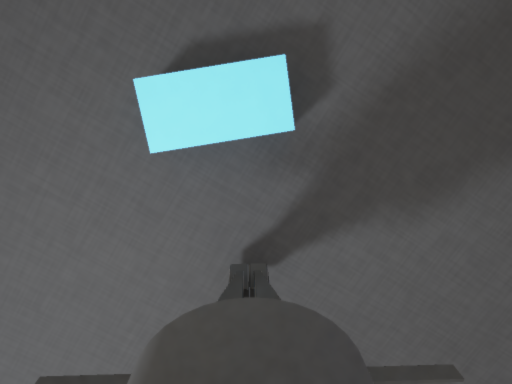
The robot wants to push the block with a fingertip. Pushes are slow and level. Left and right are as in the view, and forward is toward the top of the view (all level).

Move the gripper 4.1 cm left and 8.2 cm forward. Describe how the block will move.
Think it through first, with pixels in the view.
The push goes from [248, 271] to [152, 95].
In the view, it goes mostly up.
The center of mass is at [218, 106].
The push's line passes left of the center of mass.
Pushing up, left of the center of mass, turns it clockwise.
Answer: It slides, and turns clockwise by about 45° (seen from above).
